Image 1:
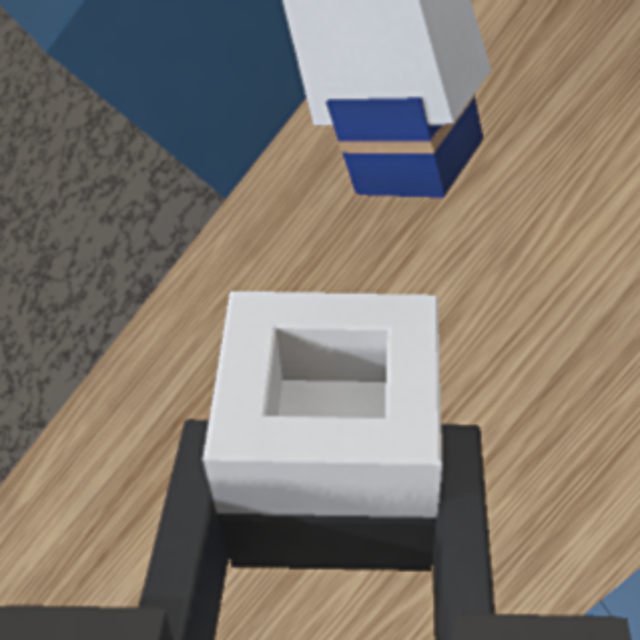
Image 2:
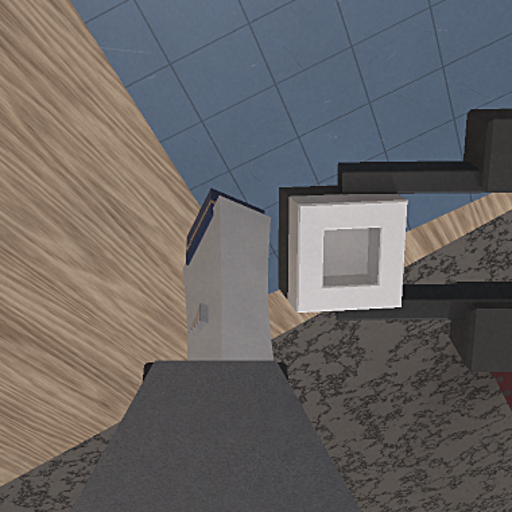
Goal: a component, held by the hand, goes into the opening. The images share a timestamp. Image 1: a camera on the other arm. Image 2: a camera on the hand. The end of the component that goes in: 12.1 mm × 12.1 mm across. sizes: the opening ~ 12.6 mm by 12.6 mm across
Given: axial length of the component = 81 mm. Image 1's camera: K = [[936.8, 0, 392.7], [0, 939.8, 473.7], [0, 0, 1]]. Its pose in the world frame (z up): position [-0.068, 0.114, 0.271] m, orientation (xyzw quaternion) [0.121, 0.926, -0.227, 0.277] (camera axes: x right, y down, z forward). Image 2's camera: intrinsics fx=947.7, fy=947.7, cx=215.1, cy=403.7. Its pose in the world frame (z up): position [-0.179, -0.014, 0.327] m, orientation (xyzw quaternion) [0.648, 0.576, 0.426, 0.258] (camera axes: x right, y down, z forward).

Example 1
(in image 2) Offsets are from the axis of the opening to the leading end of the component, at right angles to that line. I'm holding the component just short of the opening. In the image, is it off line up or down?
up

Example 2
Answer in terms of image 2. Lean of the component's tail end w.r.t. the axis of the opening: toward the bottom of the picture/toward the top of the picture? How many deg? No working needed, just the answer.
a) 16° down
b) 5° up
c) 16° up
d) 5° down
a

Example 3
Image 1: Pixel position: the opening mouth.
(328, 369)

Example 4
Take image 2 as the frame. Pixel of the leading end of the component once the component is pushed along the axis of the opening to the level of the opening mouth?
(222, 218)

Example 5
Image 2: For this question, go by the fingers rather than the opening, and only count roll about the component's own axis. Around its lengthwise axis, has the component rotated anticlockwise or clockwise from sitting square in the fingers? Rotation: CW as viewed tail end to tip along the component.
Clockwise

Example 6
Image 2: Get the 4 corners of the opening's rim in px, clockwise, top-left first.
(324, 230), (380, 227), (378, 284), (322, 287)

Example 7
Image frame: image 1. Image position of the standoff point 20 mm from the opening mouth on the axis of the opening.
(319, 223)

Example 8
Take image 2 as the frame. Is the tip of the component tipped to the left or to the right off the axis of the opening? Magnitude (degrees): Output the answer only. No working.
Right, 7°

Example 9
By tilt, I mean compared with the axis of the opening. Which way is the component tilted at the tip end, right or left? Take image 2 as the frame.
Right

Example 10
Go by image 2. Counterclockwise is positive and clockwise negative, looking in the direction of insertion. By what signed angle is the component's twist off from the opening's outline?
-25°

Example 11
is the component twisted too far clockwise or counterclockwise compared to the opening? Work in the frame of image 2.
clockwise

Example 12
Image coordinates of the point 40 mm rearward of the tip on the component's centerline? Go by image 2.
(227, 329)

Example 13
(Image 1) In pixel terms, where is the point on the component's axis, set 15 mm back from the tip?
(388, 48)

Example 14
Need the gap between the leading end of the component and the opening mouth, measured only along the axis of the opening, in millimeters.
4.6 mm

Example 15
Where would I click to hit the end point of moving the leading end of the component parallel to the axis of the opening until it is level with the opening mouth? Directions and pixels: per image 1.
(419, 200)

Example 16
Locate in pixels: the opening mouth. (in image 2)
(351, 257)

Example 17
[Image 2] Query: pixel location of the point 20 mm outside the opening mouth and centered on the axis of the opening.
(377, 280)

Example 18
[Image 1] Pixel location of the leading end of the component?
(420, 169)

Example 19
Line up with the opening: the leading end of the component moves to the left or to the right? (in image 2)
Right

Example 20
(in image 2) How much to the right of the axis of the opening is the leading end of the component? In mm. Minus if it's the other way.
-28.7

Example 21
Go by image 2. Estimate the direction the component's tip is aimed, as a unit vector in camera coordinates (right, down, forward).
[0.00, -0.62, 0.79]

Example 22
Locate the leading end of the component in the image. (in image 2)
(225, 222)
